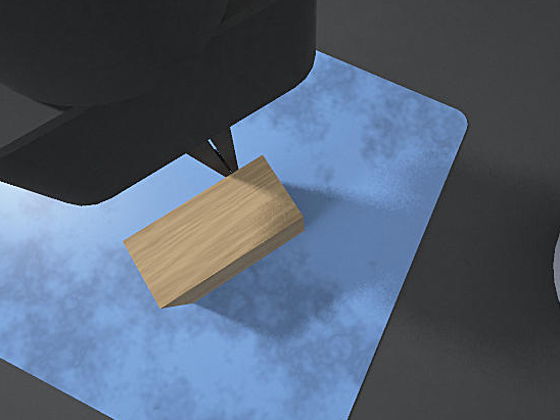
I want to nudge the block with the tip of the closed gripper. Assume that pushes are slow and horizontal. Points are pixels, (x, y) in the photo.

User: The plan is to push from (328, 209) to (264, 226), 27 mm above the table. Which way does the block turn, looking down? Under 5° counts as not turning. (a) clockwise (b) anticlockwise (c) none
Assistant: c
